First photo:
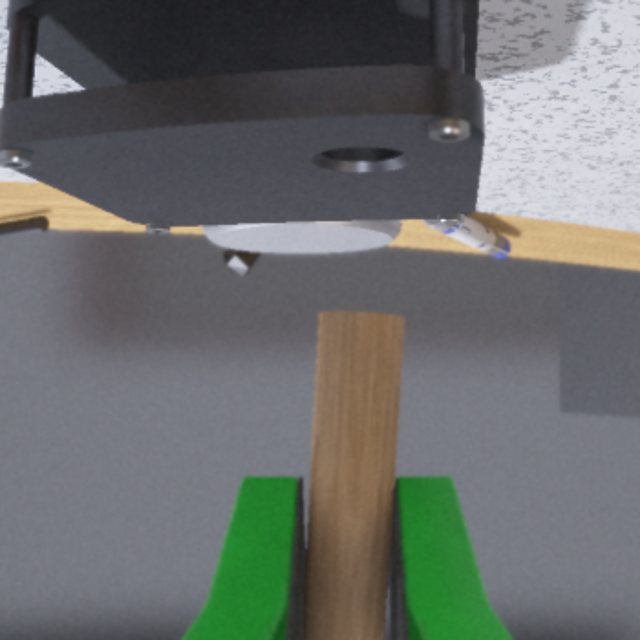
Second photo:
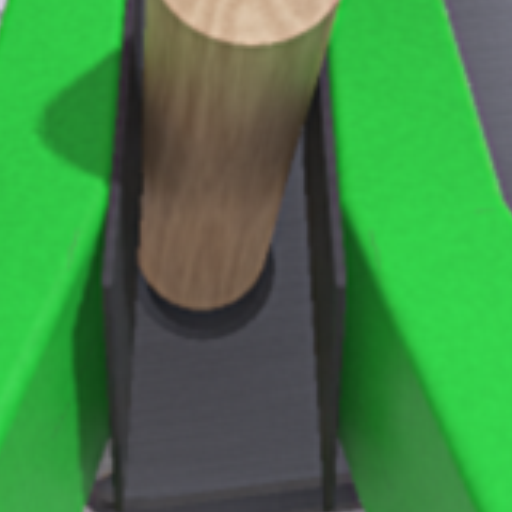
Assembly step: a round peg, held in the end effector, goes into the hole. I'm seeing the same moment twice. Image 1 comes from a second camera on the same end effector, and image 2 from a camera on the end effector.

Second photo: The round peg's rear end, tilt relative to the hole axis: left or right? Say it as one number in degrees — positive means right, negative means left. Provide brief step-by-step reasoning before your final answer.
Tip at (201, 243)
50 mm back along its center line: (231, 61)
If it were straight, that would be at (193, 55)
The difference has a component of 37.1 px right
At about 12.83 px/mm, that's 37.1 / 12.83 = 2.9 mm
Its rear end leans asin(2.9 / 50) = 3° that way, so its tip points left
Answer: +3
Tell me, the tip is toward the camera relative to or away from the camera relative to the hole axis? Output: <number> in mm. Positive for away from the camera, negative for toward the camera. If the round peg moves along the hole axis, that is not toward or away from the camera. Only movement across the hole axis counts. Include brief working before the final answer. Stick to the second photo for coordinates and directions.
The second photo: tip at (201, 243), hole at (203, 267)
The first photo: tip at (362, 315), hole at (362, 160)
Let g be the gap along the axis, d the offset away from the second photo's camera, and s the offset to the right in the second photo
s ≈ -0.1 mm
In the second photo it looks 2.4 mm out along the axis: 0.27 g + 0.96 d = 2.4
In the first photo it looks 24.6 mm out along the axis: 0.97 g + 0.25 d + 0.01 s = 24.6
Solving: g = 26.6 mm, d = -5.0 mm
Answer: -5.0
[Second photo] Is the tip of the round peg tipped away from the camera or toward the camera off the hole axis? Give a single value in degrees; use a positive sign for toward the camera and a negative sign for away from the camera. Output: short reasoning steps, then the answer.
Tip at (201, 243)
50 mm back along its center line: (231, 61)
If it were straight, that would be at (193, 55)
The difference has a component of 7.0 px toward the camera
At about 11.93 px/mm, that's 7.0 / 11.93 = 0.6 mm
Its rear end leans asin(0.6 / 50) = 1° that way, so its tip points away from the camera
Answer: -1
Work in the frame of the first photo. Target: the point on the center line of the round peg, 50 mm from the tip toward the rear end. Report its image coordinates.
(344, 622)
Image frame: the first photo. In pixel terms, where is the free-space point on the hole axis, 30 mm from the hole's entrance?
(362, 337)
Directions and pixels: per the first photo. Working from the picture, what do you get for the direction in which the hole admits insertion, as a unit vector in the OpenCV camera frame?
[0.00, -1.00, -0.05]
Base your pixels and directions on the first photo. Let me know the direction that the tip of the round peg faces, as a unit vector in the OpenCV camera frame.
[0.06, -1.00, -0.05]
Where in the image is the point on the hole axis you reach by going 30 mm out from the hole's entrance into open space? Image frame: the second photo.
(200, 186)
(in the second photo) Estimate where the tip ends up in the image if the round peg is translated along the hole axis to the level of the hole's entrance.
(204, 309)
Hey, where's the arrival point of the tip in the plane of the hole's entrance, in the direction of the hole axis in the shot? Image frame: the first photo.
(362, 152)
